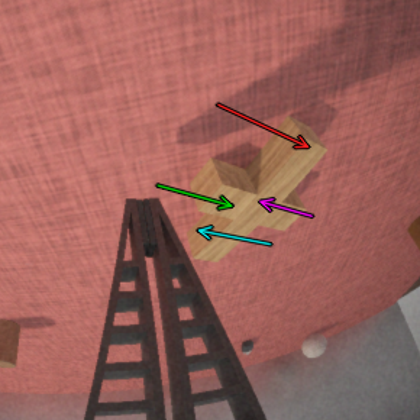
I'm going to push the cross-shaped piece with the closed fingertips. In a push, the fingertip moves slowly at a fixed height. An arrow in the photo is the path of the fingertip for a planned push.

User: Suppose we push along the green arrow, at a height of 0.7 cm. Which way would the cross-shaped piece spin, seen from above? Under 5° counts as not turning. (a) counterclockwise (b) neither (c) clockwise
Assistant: a
